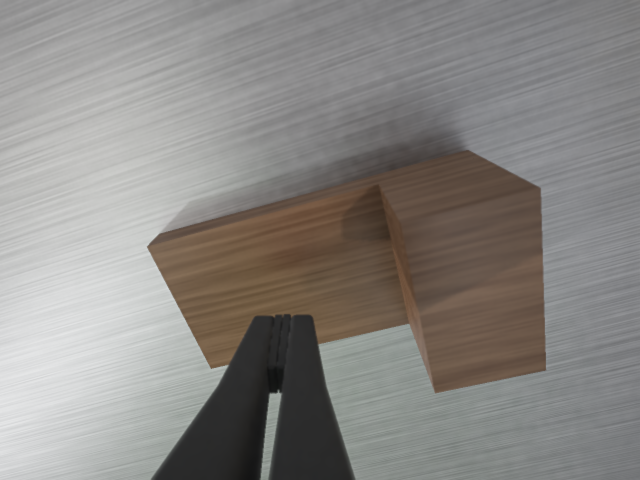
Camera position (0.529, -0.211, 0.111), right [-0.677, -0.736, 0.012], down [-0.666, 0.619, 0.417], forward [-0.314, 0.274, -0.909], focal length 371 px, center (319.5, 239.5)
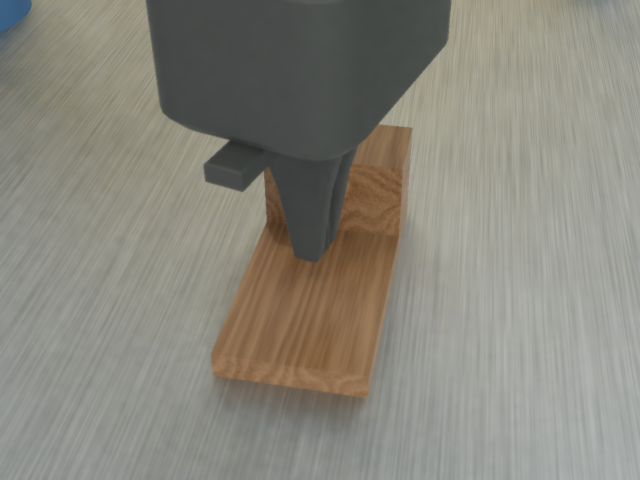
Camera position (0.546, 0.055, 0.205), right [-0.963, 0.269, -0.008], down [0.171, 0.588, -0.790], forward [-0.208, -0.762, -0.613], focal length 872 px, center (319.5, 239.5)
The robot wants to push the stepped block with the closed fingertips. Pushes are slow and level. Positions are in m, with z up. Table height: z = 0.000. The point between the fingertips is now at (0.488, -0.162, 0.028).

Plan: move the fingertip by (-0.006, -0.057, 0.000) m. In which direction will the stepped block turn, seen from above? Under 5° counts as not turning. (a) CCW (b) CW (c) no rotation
b

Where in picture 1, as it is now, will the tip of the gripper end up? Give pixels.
(473, 206)

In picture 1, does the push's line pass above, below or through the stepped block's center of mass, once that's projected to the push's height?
Above it

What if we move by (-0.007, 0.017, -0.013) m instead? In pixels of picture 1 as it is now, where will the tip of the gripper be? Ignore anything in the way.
(264, 343)

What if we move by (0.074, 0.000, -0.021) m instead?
(91, 108)

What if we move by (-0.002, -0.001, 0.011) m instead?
(288, 355)

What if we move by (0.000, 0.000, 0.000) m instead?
(282, 326)
